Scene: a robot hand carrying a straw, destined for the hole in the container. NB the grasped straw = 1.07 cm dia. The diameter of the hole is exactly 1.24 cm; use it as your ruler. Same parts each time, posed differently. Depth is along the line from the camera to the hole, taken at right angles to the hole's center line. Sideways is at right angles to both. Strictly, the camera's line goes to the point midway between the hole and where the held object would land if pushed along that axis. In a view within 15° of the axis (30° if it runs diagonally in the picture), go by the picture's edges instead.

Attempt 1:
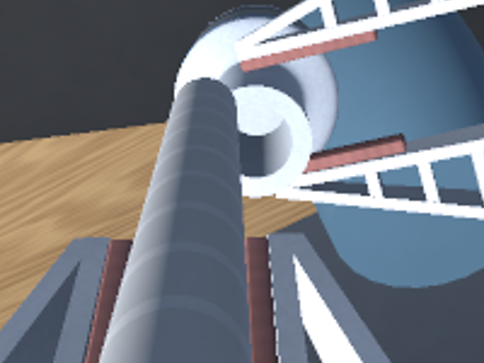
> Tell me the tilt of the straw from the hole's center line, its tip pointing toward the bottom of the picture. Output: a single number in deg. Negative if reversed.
-1.4

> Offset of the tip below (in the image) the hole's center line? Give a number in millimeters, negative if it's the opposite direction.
-5.6

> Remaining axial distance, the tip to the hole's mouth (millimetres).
Unclear from nearly end-on: roughly 0 to 7 mm. A look from the side would settle it.

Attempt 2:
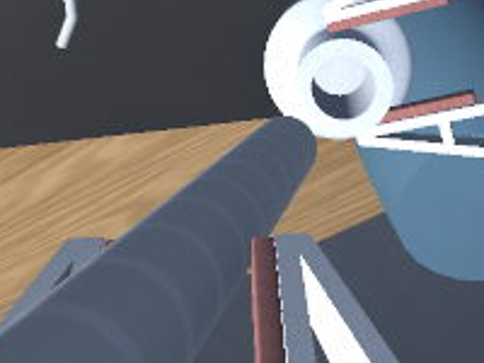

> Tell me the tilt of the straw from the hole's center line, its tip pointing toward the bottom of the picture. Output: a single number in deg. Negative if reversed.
+3.2

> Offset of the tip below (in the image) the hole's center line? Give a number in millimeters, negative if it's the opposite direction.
+6.8

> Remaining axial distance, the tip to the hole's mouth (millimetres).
Unclear from nearly end-on: roughly 13 to 29 mm. A look from the side would settle it.

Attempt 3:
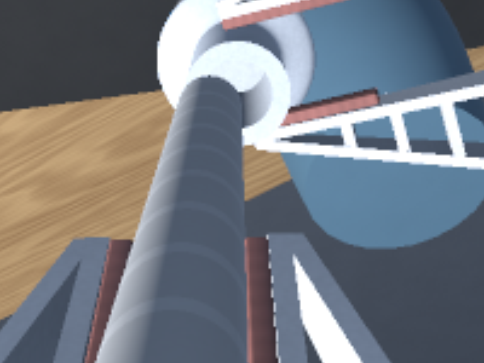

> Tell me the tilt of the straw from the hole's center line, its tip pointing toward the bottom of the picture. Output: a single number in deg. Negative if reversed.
-0.2

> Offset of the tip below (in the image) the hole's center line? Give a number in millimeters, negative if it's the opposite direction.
+0.5

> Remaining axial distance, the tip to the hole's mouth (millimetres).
Unclear from nearly end-on: roughly 0 to 14 mm. A look from the side would settle it.

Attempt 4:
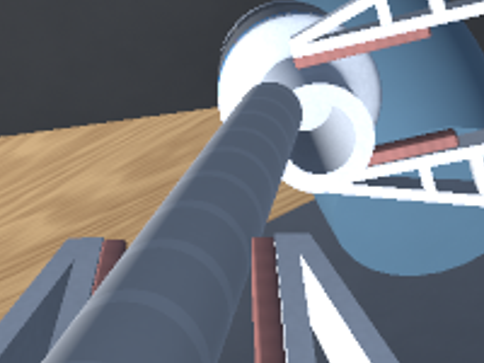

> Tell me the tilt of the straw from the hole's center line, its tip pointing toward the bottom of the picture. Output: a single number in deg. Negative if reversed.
-0.1

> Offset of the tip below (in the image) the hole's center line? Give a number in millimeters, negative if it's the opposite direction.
-4.8
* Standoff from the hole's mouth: 1.9 mm

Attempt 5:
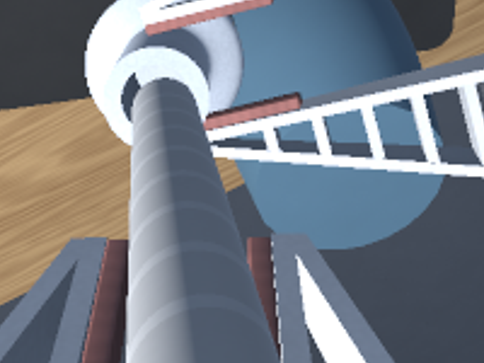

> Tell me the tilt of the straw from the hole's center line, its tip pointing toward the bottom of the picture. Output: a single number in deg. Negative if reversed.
0.0

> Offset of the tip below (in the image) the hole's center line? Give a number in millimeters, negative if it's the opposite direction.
-0.3

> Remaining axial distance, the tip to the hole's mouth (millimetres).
Unclear from nearly end-on: roughly 0 to 15 mm. A look from the side would settle it.

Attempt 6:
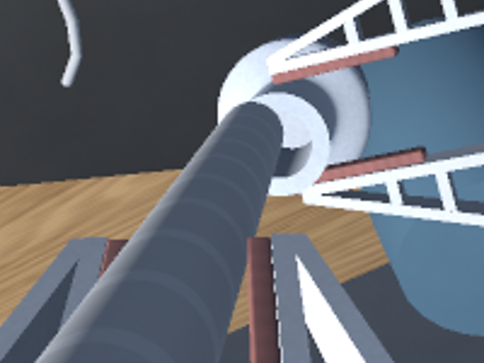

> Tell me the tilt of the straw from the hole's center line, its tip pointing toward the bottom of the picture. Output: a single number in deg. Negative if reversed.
-1.3

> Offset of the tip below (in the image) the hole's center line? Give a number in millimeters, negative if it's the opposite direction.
-4.2

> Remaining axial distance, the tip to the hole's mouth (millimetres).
Unclear from nearly end-on: roughly 4 to 21 mm. A look from the side would settle it.

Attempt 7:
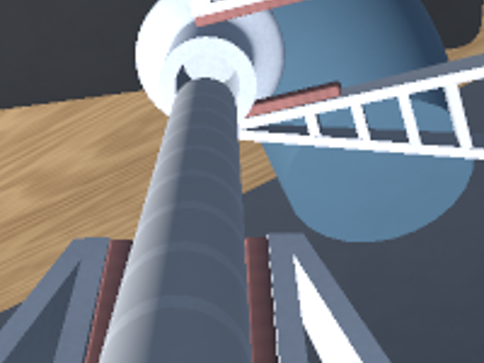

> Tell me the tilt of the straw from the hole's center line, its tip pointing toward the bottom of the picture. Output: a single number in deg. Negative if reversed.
0.0

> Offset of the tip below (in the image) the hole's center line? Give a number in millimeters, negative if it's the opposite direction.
0.0

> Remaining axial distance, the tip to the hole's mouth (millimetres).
Unclear from nearly end-on: roughly 9 to 26 mm. A look from the side would settle it.

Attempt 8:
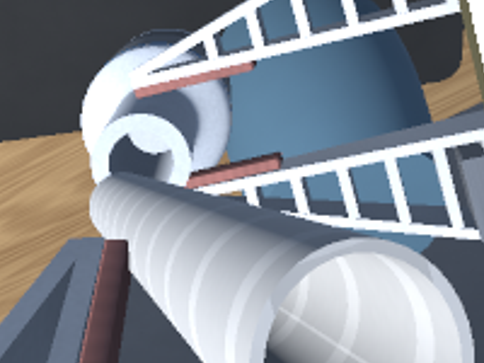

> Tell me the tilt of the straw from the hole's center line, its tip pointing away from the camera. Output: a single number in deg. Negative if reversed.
+18.2

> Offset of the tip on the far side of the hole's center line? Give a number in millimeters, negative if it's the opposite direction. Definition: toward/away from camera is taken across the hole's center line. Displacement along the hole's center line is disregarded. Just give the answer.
+1.5
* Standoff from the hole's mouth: 20.7 mm
